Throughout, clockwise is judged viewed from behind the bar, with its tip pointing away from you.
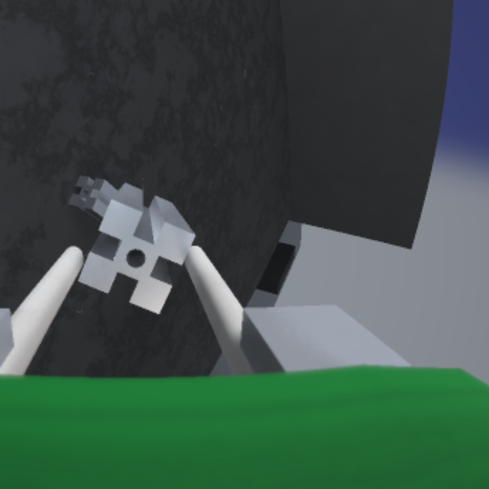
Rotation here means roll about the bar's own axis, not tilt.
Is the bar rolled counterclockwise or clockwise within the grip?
Clockwise

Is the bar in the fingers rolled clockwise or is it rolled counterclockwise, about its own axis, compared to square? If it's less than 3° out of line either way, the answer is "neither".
Clockwise
